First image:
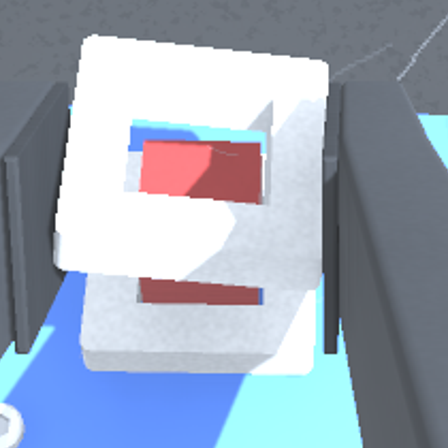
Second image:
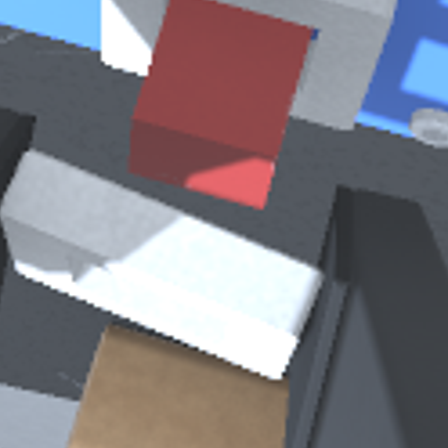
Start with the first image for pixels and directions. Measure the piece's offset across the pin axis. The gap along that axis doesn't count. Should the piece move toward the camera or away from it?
away
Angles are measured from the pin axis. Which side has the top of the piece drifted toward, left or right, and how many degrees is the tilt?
Right, 8.2°
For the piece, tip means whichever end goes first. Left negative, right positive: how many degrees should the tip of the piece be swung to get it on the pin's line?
8.2°
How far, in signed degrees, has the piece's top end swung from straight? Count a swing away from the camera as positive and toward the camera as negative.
+6.8°
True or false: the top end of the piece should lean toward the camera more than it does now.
True
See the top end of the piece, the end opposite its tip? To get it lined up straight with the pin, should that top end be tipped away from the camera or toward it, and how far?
Toward the camera, 6.8 degrees.
